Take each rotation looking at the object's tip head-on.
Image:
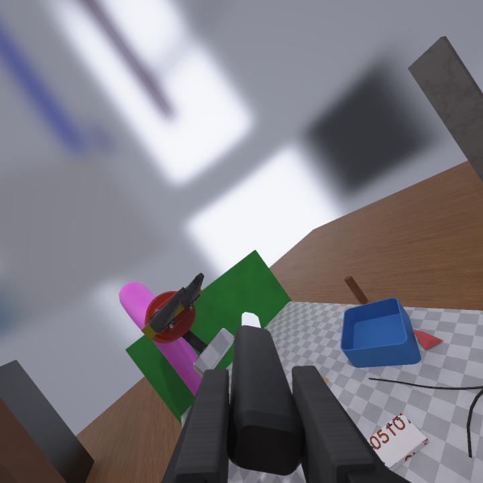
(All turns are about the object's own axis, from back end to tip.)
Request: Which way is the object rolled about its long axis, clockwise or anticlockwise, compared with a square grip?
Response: anticlockwise
